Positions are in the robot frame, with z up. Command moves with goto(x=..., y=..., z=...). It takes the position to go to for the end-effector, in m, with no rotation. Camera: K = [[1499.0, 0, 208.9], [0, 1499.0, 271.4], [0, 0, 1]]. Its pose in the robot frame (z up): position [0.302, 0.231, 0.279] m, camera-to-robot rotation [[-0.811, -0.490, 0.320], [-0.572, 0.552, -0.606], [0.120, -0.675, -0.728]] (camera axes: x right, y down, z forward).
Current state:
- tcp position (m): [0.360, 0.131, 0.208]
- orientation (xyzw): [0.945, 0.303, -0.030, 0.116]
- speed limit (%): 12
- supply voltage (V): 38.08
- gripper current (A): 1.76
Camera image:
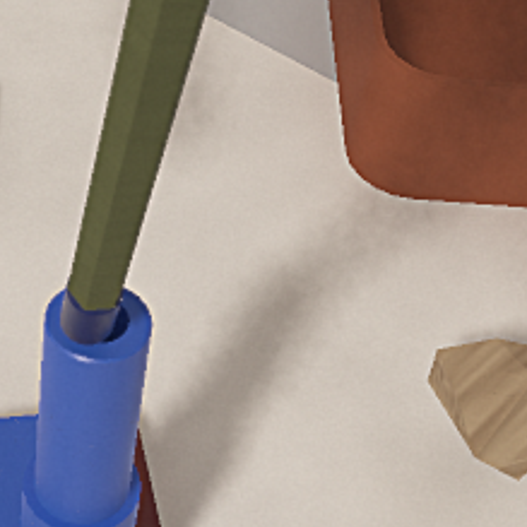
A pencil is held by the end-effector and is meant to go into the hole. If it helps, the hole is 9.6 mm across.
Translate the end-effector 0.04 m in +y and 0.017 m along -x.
goto(x=0.343, y=0.171, z=0.208)

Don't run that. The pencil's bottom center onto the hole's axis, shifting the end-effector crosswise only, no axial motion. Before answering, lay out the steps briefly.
Now at [0.360, 0.131, 0.208]
Move by [0.001, -0.004, 0.000]
x: 0.360 + 0.001 = 0.361
y: 0.131 - 0.004 = 0.127
z: 0.208 + 0.000 = 0.208
So: goto(x=0.361, y=0.127, z=0.208)

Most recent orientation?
[0.945, 0.303, -0.030, 0.116]
